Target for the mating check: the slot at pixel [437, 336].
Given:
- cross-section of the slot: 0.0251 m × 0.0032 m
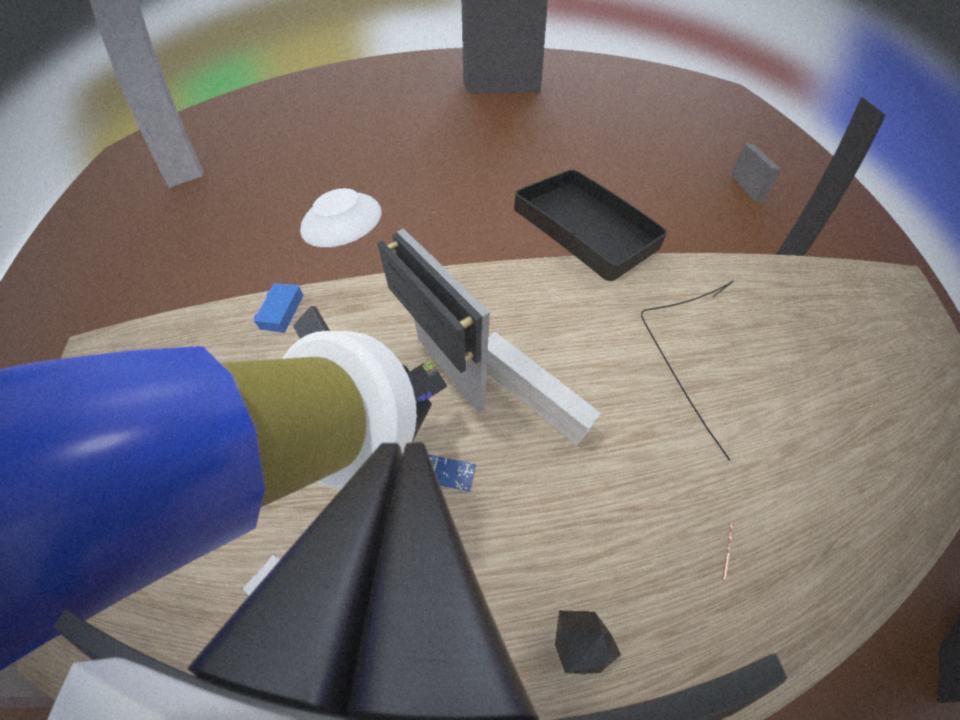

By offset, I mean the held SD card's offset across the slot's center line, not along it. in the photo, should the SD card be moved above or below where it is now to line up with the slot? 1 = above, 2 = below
1
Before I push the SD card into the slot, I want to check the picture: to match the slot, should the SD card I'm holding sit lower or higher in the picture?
higher
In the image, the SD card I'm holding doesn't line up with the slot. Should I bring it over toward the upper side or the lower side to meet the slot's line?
upper
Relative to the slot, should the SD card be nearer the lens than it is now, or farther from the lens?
Nearer
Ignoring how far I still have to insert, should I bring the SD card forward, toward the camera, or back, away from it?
I should bring it forward.
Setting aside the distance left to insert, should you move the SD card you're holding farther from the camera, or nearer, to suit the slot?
Nearer
